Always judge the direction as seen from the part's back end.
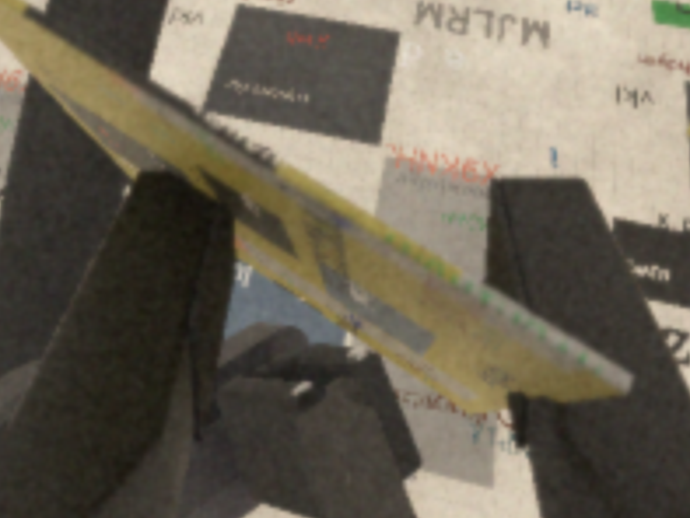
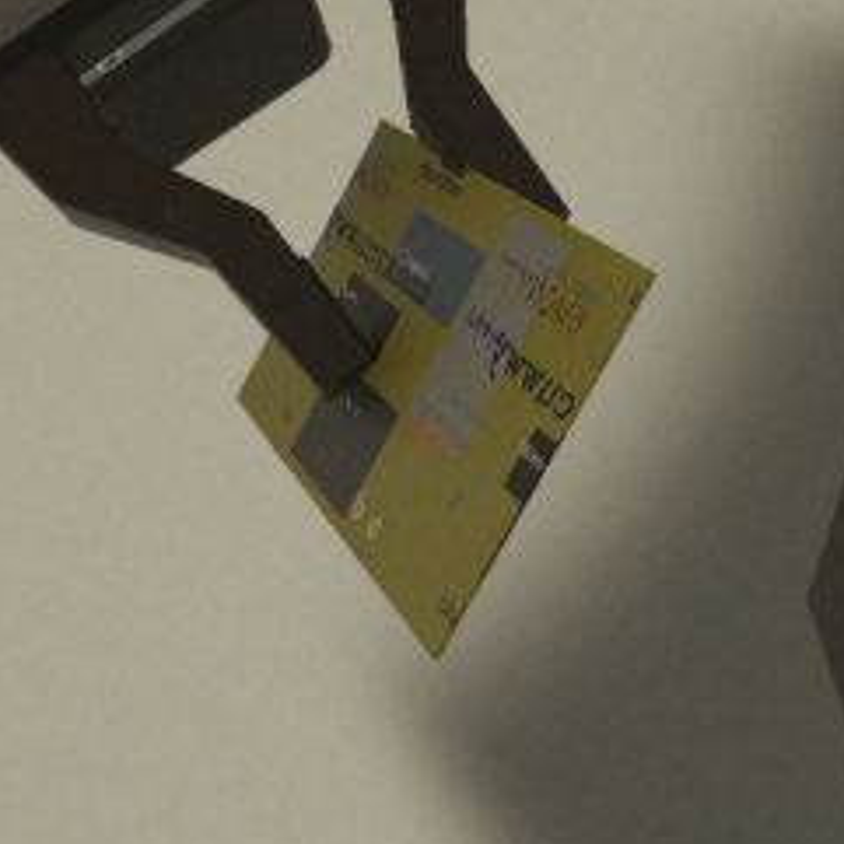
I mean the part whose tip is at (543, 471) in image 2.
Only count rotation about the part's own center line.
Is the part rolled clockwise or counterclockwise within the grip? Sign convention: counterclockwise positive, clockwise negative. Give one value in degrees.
-29
